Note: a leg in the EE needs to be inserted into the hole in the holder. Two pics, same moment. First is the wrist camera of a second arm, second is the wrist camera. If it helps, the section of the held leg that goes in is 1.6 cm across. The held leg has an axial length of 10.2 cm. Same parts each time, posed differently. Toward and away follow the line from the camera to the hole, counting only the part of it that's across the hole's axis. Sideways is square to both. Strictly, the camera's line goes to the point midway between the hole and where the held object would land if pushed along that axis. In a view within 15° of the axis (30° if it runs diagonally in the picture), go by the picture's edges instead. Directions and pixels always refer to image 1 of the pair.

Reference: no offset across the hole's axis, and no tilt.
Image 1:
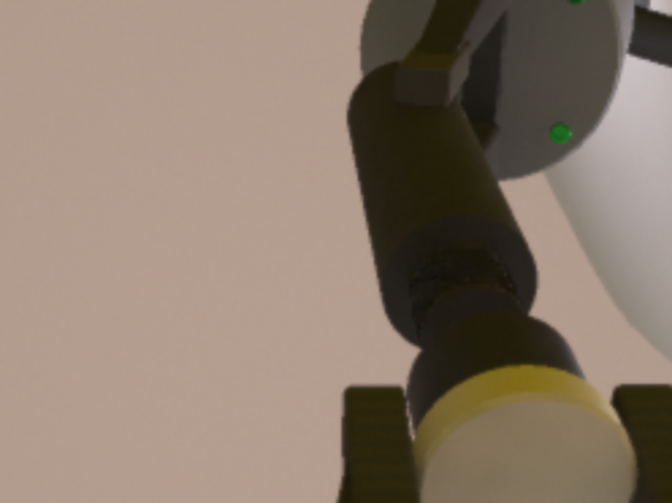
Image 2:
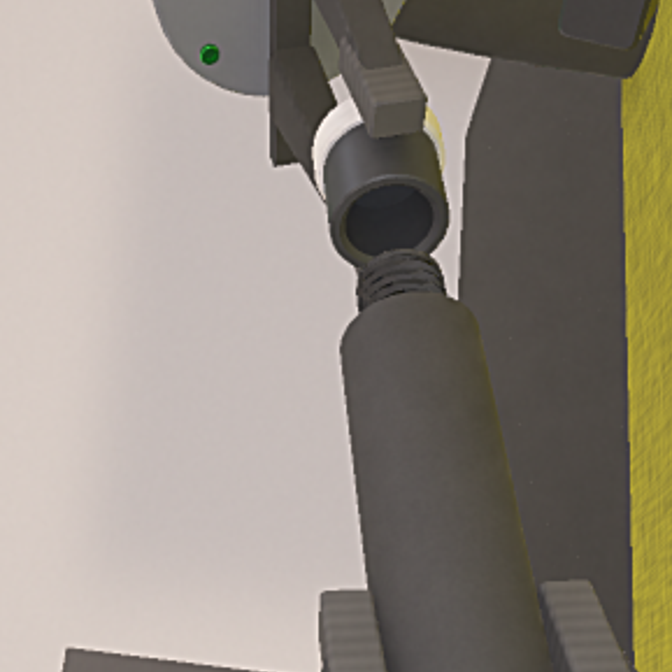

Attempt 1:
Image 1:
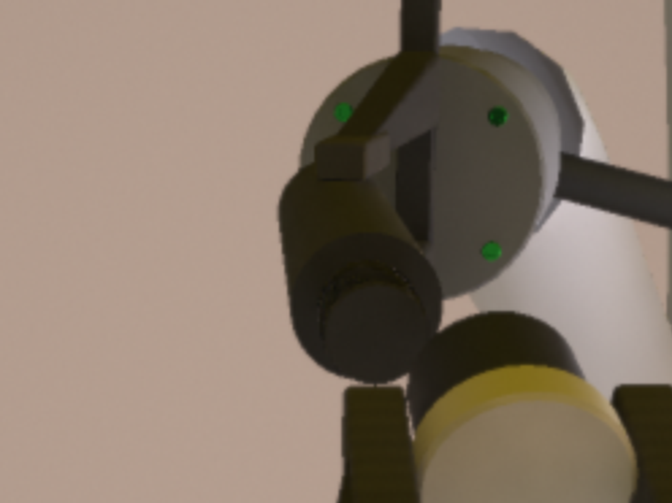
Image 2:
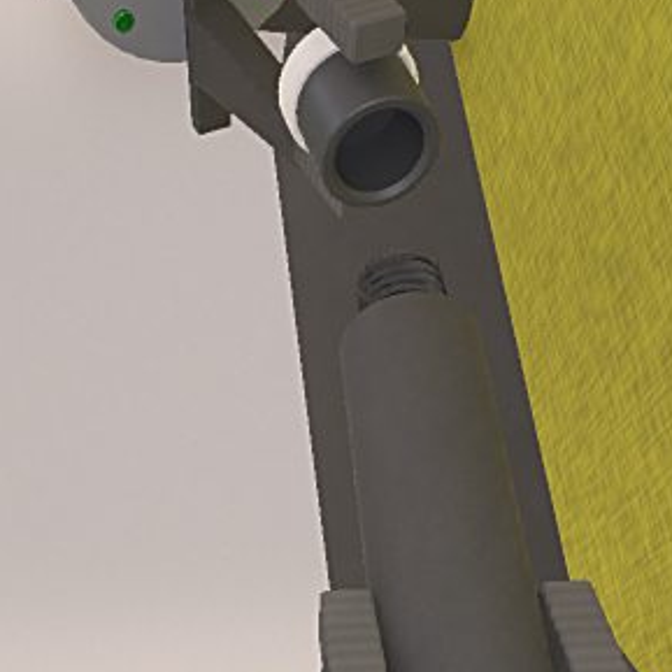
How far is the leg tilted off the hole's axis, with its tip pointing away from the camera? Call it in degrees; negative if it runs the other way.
-11
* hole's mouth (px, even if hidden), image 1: [492, 386]
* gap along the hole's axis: 1.7 cm
